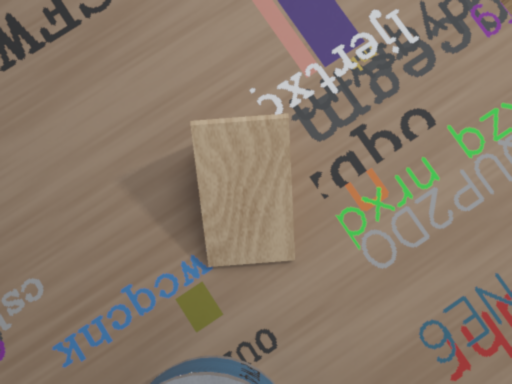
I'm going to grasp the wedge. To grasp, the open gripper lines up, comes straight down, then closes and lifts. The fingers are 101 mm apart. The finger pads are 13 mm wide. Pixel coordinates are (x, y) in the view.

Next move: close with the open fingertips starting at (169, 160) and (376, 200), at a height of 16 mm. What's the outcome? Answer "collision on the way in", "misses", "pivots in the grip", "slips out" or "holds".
holds
